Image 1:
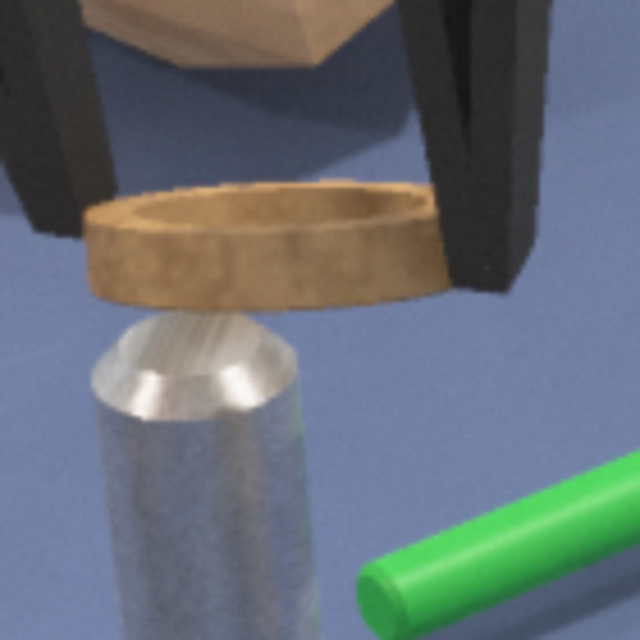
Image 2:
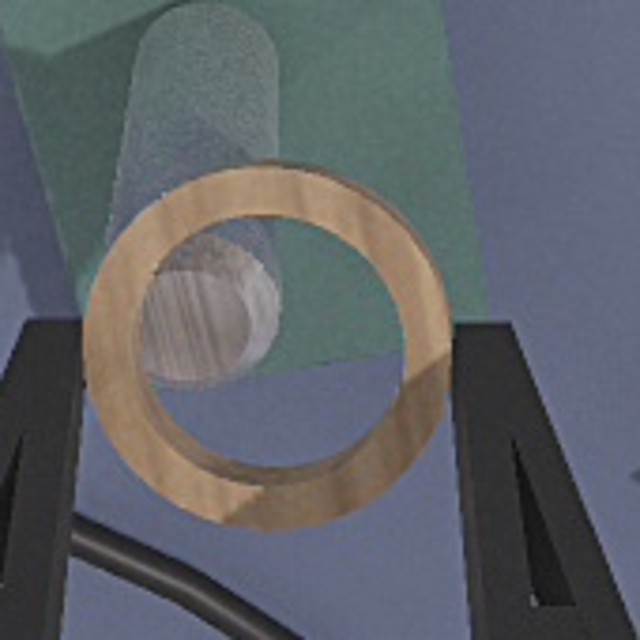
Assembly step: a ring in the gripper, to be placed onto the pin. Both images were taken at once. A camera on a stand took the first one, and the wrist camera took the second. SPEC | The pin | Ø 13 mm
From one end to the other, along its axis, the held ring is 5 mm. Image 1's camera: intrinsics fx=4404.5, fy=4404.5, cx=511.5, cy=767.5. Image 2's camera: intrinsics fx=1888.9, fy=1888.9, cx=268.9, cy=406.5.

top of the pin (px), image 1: (191, 341)
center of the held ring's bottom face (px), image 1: (284, 283)
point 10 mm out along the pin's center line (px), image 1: (176, 196)
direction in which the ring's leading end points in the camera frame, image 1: [0.03, 0.97, 0.25]
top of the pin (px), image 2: (186, 326)
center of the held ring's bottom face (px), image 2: (272, 337)
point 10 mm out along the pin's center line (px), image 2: (180, 404)
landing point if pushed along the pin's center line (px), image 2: (272, 307)
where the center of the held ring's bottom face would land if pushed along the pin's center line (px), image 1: (289, 341)
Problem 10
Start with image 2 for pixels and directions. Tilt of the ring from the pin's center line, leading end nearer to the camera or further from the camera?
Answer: further
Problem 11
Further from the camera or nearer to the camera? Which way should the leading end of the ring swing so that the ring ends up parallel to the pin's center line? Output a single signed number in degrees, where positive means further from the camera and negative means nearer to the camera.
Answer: -18
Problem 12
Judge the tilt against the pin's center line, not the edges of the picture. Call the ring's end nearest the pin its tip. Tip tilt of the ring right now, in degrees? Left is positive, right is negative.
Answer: -7°
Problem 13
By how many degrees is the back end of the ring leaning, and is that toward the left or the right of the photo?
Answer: 7°, toward the left.
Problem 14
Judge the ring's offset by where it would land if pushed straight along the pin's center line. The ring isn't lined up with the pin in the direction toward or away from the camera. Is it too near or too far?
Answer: Too near
